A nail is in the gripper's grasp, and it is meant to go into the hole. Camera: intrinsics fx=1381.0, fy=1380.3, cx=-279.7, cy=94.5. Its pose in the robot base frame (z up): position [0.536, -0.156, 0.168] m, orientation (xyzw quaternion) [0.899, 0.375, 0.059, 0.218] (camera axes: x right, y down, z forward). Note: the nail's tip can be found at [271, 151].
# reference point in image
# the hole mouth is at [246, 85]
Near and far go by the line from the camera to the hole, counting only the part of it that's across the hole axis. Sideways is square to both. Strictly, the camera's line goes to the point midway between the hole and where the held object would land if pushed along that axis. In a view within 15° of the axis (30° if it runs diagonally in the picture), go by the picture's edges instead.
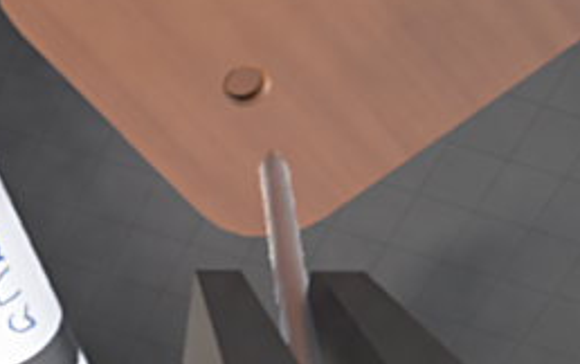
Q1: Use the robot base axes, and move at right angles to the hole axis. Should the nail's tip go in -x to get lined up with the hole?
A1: Yes
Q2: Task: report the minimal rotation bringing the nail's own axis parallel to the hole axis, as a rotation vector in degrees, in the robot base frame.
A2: [-9, 9, 0]
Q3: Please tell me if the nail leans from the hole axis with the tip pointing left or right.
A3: Right
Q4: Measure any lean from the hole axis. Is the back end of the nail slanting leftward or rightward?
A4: It slants leftward.
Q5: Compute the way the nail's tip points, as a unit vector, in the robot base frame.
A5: [0.15, 0.16, -0.98]
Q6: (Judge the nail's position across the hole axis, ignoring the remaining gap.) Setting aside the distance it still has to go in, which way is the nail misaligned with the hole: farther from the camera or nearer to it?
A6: Farther
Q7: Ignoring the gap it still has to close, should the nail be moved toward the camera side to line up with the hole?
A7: Yes
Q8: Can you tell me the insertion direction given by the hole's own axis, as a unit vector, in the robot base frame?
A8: [0.00, 0.00, -1.00]
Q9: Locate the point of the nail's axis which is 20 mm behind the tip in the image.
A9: [285, 246]
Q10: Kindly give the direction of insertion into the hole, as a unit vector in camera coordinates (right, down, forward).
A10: [0.06, -0.44, 0.90]
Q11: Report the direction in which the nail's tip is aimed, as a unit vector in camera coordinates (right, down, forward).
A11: [0.28, -0.42, 0.86]
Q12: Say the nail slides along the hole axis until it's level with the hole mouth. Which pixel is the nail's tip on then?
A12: [248, 115]
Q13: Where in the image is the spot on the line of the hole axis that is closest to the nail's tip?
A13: [269, 120]
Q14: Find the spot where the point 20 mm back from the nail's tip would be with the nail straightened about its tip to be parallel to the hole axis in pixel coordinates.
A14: [333, 249]
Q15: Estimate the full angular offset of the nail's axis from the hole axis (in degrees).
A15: 12.7
